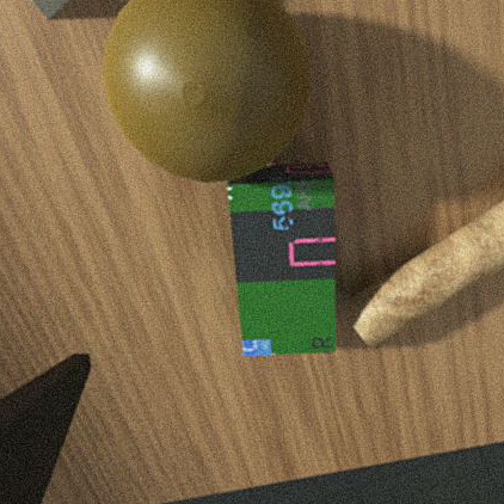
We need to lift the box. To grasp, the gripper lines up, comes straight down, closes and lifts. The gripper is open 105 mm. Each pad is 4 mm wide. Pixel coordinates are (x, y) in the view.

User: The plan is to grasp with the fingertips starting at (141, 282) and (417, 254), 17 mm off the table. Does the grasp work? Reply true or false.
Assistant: true
